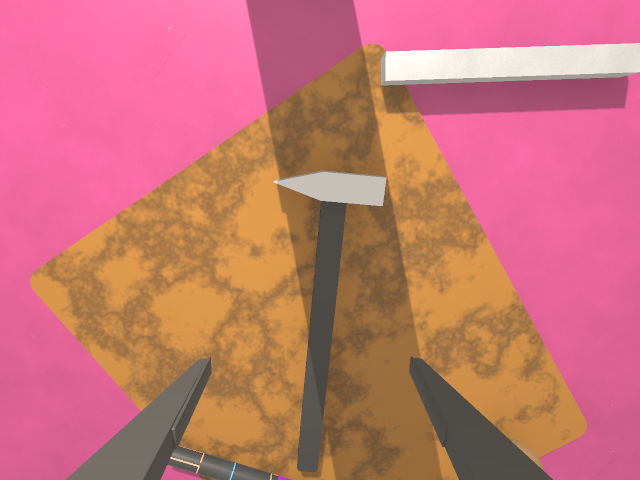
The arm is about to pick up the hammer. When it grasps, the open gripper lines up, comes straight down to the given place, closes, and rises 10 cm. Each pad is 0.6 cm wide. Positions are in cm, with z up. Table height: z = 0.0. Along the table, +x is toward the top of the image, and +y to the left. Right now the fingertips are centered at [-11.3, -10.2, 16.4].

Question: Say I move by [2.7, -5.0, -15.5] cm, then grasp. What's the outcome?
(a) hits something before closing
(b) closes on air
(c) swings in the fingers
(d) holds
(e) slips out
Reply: a
